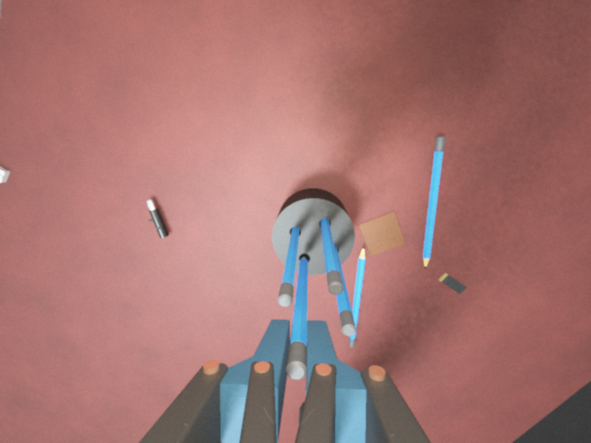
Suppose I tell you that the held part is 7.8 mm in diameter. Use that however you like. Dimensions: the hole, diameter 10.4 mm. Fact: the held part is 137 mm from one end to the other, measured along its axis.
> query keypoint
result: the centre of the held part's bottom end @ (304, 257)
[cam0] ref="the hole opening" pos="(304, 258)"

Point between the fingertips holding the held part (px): (298, 339)
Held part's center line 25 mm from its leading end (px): (303, 266)
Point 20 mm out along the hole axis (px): (304, 269)
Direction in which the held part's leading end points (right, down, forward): [0.05, -0.17, 0.98]
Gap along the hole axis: 3.4 mm
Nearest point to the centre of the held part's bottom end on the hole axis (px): (304, 260)
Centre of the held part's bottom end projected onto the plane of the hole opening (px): (304, 255)
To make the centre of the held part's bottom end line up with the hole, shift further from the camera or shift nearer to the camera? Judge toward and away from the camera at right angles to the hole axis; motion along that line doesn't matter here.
Further
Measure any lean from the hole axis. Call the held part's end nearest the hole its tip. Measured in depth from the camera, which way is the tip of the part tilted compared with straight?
Away from the camera
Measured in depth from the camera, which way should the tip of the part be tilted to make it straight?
Toward the camera
